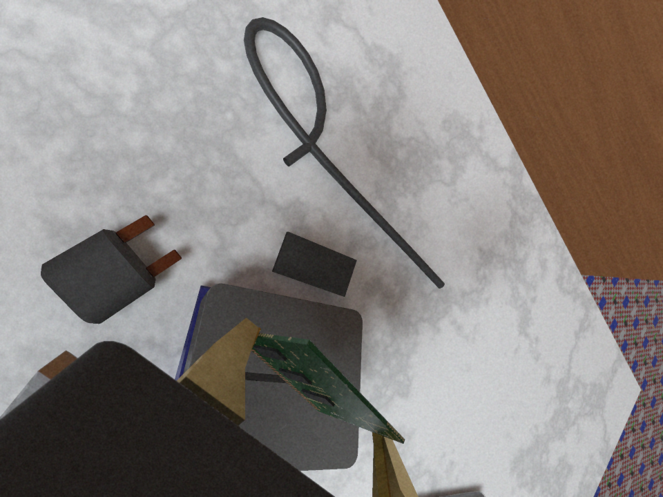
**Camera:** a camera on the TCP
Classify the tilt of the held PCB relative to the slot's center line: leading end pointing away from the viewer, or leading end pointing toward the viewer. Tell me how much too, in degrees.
15° toward

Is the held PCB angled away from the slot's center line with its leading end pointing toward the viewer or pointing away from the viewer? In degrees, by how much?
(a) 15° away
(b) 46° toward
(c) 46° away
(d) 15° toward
d

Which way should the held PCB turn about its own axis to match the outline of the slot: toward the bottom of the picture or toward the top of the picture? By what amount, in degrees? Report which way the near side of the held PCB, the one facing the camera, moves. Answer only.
29° down

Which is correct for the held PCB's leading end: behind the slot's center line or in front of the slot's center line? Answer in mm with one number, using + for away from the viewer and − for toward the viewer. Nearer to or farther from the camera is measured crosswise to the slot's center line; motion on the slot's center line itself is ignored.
-3

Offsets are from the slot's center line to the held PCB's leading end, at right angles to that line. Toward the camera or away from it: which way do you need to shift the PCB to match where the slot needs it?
Away

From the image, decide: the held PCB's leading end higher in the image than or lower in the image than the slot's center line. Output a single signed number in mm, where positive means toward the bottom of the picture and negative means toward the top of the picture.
-2

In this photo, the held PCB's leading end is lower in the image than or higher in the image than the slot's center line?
Higher

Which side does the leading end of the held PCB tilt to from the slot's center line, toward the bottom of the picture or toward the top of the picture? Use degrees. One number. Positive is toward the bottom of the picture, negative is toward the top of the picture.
-7
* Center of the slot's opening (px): (263, 377)
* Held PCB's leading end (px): (279, 373)
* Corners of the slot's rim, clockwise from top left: (203, 368), (316, 378), (315, 385), (201, 376)
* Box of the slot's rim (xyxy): [201, 368, 316, 385]
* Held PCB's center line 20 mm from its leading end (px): (310, 382)
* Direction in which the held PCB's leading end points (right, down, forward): [-0.68, 0.13, 0.72]
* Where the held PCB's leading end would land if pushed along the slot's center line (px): (258, 373)
